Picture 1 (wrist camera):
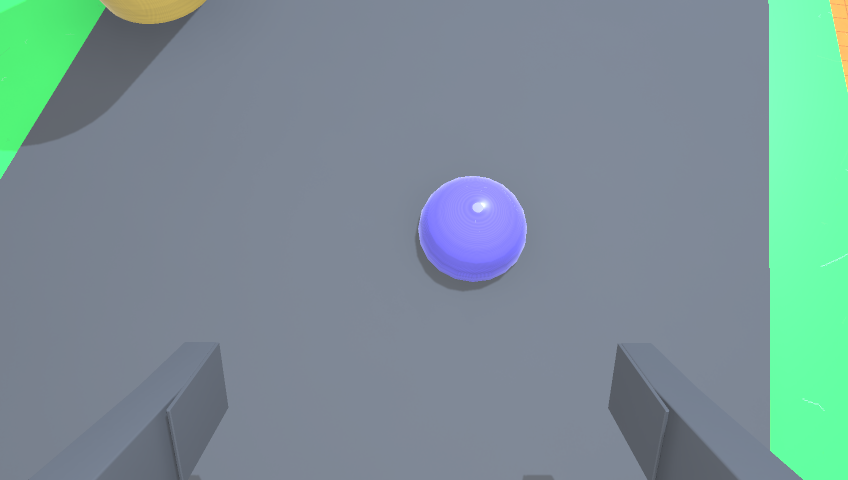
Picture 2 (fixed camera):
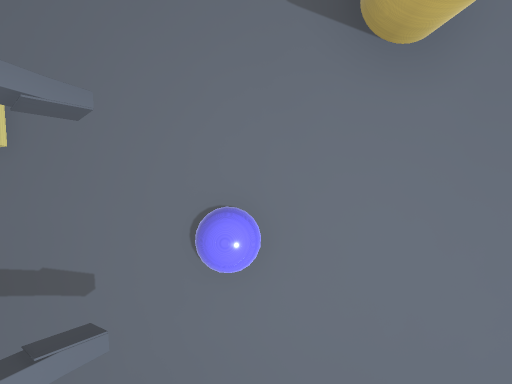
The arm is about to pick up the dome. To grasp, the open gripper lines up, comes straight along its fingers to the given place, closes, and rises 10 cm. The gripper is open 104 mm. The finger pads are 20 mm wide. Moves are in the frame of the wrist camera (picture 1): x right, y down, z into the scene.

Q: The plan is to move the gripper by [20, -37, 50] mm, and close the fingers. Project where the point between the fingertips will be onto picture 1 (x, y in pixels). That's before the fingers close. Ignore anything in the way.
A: [475, 237]

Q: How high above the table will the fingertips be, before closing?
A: 14 mm

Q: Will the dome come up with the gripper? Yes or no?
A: No

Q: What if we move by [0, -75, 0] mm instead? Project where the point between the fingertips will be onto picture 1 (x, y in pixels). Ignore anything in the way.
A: [419, 95]

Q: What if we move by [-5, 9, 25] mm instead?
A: [405, 382]

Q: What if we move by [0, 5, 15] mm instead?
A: [419, 378]

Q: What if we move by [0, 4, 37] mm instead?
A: [420, 357]
